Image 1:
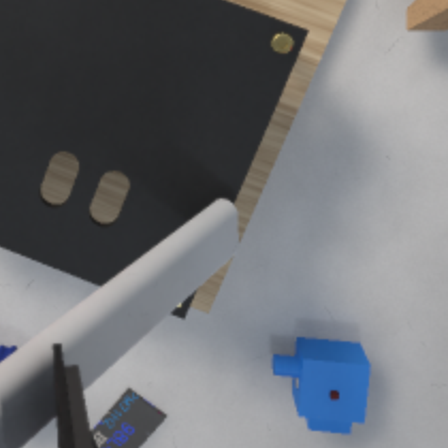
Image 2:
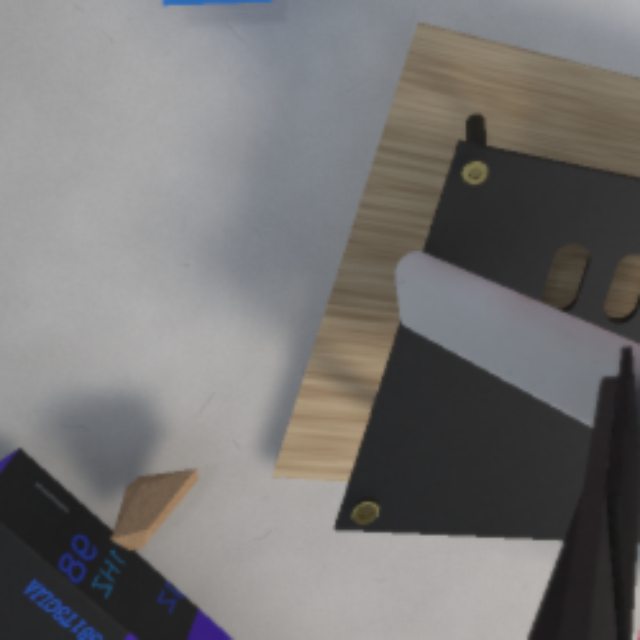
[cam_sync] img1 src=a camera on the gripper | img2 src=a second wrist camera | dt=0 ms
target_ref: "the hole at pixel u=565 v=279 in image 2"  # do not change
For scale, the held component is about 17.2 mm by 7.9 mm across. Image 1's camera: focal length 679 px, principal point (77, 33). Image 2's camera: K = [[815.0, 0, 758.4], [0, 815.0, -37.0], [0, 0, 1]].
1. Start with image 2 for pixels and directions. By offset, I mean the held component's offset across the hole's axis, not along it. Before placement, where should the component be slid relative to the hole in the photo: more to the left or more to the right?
It should be slid more to the right.

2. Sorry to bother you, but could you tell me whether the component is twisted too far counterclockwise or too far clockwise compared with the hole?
Counterclockwise

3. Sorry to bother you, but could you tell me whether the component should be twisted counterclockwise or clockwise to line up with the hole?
Clockwise

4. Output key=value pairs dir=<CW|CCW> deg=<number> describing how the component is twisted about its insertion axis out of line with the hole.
dir=CCW deg=22

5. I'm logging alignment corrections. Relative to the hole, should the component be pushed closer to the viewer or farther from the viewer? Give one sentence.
It should be pushed farther from the viewer.

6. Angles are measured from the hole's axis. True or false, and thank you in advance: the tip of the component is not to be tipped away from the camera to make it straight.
True

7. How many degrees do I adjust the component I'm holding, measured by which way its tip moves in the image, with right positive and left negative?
33°

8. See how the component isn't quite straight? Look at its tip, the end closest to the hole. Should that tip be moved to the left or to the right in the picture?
Right
